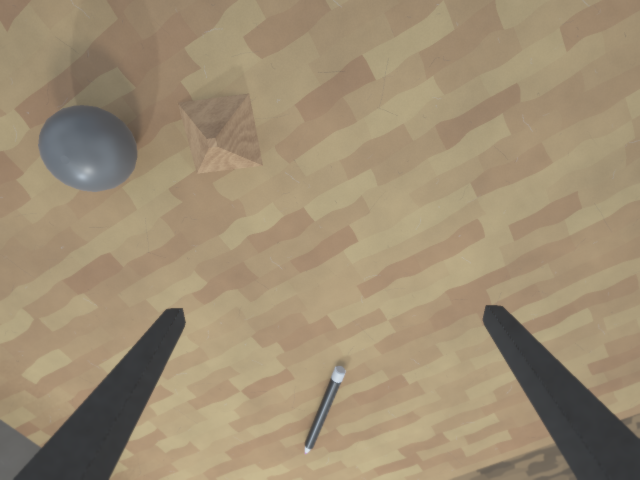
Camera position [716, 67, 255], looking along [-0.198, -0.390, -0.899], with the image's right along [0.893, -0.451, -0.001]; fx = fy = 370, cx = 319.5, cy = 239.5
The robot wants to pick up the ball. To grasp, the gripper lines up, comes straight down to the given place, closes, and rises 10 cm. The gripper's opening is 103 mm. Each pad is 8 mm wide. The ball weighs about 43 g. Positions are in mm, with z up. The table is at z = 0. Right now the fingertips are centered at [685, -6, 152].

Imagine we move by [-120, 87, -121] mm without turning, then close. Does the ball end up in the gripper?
Yes.
